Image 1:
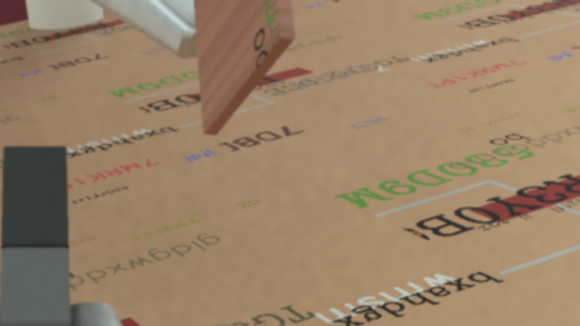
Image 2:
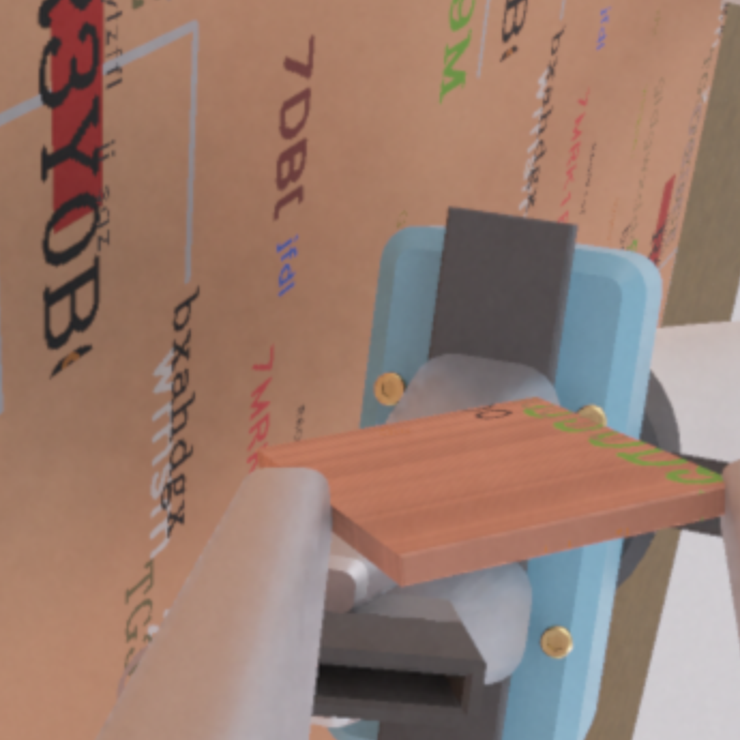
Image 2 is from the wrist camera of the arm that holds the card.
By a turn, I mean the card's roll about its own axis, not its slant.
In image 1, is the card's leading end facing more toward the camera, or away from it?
Toward
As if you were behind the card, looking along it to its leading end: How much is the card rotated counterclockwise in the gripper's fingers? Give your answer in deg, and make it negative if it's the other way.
4
